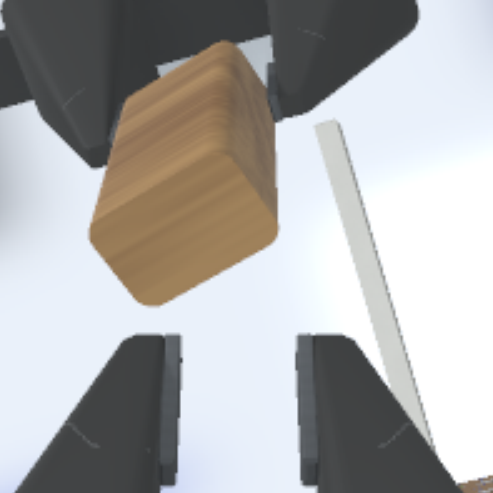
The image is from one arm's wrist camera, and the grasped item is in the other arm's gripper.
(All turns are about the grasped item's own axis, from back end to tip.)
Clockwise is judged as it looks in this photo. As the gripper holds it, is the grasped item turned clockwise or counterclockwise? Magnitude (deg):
Counterclockwise, 17°
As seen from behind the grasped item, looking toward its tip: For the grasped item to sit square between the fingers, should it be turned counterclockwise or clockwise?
Counterclockwise
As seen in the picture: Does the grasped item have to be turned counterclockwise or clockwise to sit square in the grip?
Clockwise
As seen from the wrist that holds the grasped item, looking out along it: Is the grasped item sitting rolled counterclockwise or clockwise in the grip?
Clockwise
